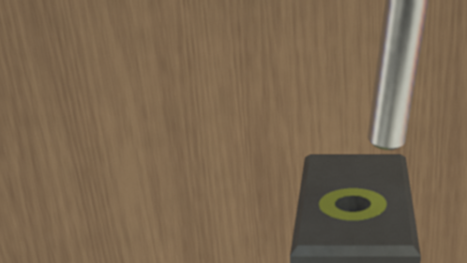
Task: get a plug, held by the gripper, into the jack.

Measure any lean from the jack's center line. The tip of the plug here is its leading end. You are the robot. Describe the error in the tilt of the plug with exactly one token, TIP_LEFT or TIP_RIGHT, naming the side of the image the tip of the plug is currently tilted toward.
TIP_LEFT

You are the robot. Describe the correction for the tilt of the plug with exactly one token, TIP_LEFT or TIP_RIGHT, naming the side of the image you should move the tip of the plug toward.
TIP_RIGHT

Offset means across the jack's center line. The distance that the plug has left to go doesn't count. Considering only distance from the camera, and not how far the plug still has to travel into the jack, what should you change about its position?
Move it farther from the camera

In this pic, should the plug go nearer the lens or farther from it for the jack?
Farther

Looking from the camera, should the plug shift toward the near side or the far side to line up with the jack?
Far side

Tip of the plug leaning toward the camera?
No

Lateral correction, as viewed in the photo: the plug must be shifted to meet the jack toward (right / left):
Left

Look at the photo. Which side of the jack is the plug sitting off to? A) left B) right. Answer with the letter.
B

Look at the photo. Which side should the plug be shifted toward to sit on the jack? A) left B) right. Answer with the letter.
A
